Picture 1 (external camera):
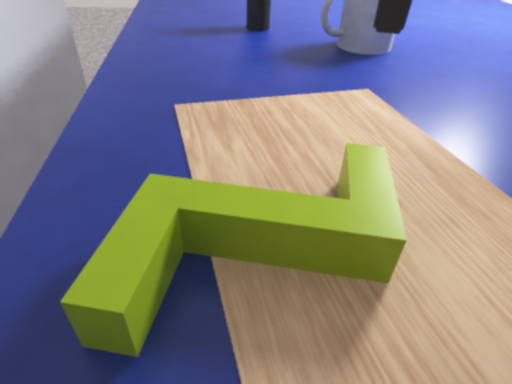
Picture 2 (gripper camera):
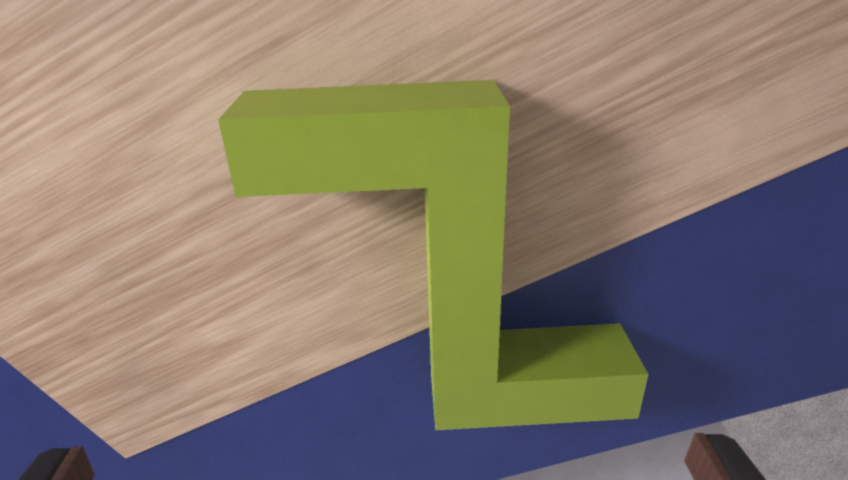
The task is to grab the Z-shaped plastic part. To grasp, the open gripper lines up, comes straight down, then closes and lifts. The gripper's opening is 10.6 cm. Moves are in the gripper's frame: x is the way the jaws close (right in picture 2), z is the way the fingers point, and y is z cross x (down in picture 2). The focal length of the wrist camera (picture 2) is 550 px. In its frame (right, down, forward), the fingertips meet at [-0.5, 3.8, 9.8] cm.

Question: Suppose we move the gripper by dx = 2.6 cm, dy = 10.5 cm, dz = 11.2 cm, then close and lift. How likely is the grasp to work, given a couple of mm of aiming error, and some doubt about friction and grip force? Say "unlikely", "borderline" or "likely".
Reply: unlikely

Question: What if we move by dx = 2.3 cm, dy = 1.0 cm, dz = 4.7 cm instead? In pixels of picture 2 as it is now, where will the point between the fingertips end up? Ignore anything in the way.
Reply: [484, 328]

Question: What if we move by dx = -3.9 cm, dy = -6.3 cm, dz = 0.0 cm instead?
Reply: [62, 99]

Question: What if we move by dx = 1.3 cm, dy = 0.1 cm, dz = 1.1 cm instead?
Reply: [464, 409]

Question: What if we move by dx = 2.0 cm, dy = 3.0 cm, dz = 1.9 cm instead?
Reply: [482, 468]

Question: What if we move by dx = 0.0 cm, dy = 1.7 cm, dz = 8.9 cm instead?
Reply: [395, 265]

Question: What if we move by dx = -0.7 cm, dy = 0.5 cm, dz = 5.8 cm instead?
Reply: [369, 287]
